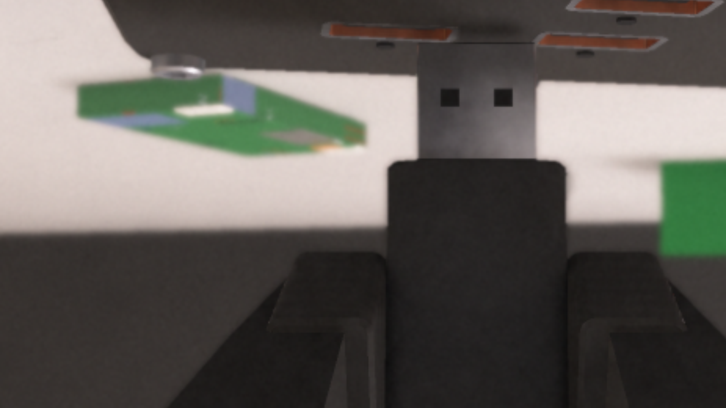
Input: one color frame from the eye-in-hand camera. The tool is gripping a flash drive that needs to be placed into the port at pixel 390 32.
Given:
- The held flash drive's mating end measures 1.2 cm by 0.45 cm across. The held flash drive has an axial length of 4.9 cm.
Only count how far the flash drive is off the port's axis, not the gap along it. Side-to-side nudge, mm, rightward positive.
-9 mm
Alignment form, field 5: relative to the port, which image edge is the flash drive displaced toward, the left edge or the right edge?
Right edge
